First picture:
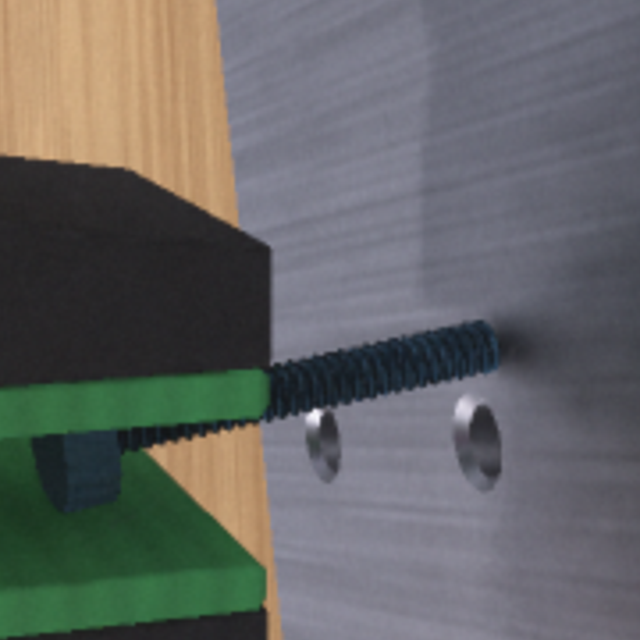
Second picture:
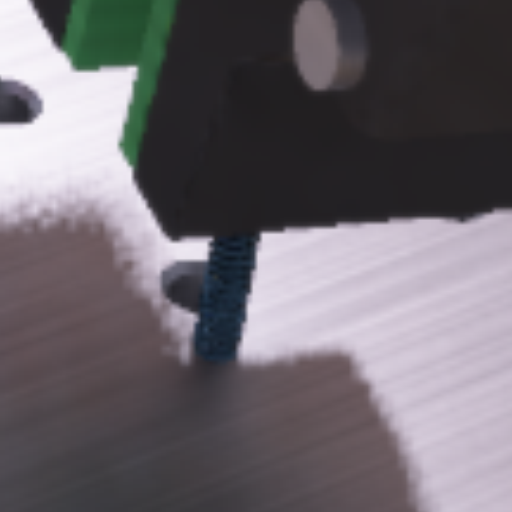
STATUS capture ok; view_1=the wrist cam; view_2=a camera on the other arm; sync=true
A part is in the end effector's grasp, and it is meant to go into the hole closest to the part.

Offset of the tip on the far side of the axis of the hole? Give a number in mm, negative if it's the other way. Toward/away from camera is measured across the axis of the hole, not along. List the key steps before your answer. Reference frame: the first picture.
The first picture: tip at (487, 345), hole at (477, 442)
The second picture: tip at (215, 349), hole at (201, 287)
Let g be the gap along the axis, d the offset away from the first picture's camera, and s the offset downward in the first picture
s ≈ -5.1 mm
In the first picture it looks -1.4 mm out along the axis: 0.88 g + 0.48 d + 0.01 s = -1.4
In the second picture it looks 1.7 mm across the axis (right is positive): 0.65 d - 0.76 s = 1.7
Solving: g = 0.3 mm, d = -3.3 mm
=> -3.3

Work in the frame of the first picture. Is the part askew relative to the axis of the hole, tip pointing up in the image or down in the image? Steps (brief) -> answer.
Tip at (487, 345)
20 mm back along its center line: (150, 419)
If it were straight, that would be at (147, 372)
The difference has a component of 46.9 px down in the image
At about 19.86 px/mm, that's 46.9 / 19.86 = 2.4 mm
Its rear end leans asin(2.4 / 20) = 7° that way, so its tip points up in the image
=> up
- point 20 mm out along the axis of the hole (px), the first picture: (142, 474)
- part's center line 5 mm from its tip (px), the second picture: (227, 282)
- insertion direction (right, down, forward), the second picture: [-0.05, 0.79, 0.61]
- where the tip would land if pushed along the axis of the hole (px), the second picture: (214, 353)
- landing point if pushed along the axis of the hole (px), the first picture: (492, 344)
